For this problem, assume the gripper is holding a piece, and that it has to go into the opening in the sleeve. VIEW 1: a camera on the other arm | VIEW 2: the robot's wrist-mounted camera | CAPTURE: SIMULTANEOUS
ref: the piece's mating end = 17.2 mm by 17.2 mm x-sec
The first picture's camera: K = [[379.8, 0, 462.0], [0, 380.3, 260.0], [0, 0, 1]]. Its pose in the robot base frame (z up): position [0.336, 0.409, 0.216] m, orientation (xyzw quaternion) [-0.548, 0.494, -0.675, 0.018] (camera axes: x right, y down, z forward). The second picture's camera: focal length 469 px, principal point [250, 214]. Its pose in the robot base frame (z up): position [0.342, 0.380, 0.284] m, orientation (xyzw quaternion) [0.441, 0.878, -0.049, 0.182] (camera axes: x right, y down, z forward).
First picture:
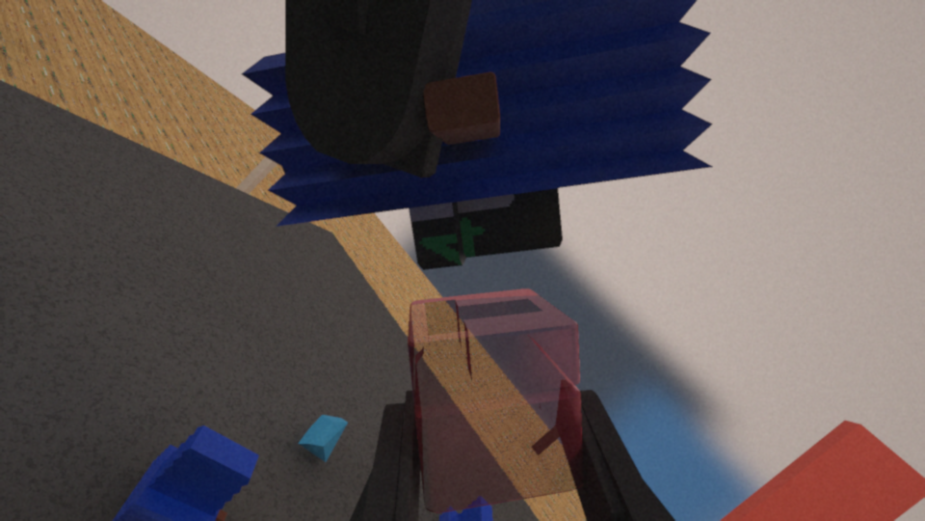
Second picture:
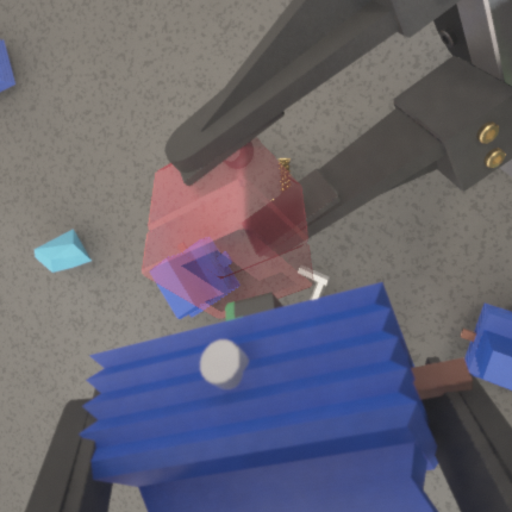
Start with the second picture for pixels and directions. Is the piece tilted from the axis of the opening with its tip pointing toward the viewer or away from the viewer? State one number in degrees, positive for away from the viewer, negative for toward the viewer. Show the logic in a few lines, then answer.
If it were straight, the piece would be seen about 64° from end-on
It's seen about 66° from end-on
Its back end leans 66 - 64 = 2° away from the viewer, so its tip points toward the viewer
=> -2
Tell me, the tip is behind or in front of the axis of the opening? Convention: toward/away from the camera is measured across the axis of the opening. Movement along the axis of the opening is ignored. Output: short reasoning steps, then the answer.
The second picture: tip at [268, 318], opening at [230, 279]
The first picture: tip at [494, 250], opening at [481, 310]
Let g be the gap along the axis, d the offset away from the second picture's camera, and s the offset to the right in the second picture
s ≈ 6.3 mm
In the second picture it looks 6.1 mm out along the axis: 0.86 g + 0.52 d - 0.02 s = 6.1
In the first picture it looks 2.3 mm across the axis (right is positive): -0.9 d - 0.44 s = 2.3
Solving: g = 10.6 mm, d = -5.6 mm
=> in front
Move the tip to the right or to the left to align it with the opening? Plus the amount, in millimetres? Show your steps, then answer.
Tip at [268, 318], opening at [230, 279]
Gap along the axis ≈ 10.6 mm
Pushed straight in, it lands at [265, 261]
Its miss has a component of 35.9 px to the right
Scale that way ≈ 5.67 px/mm
Offset = 35.9 / 5.67 = 6.3 mm
=> left, 6.3 mm
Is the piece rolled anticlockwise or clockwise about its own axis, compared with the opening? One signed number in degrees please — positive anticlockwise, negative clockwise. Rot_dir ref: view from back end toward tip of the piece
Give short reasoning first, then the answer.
Across its tip, its midline runs from [221, 330] to [318, 306]
Matched to the opening, that would run from [227, 333] to [314, 301]
So it's rolled about 13° clockwise
=> -13
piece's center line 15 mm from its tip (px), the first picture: [479, 134]
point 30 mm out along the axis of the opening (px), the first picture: [467, 115]
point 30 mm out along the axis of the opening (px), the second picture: [230, 464]
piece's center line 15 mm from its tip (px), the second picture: [280, 419]
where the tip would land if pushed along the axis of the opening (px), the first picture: [499, 325]
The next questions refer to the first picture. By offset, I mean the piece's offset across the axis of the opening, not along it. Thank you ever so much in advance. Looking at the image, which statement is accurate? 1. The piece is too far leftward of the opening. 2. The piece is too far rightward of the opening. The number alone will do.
2
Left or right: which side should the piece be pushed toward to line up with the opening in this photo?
left
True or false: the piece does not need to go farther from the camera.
False
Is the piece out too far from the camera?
No
